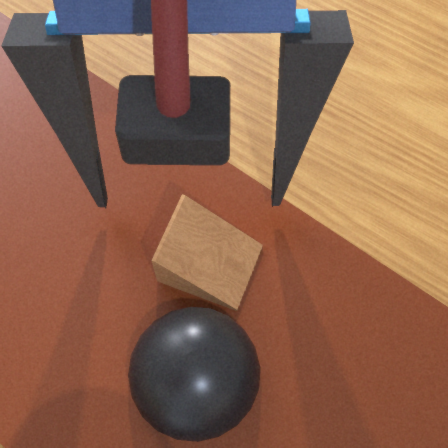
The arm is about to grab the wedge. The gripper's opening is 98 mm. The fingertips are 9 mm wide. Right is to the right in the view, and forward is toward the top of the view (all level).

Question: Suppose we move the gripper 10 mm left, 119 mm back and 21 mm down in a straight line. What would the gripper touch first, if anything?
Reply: The table
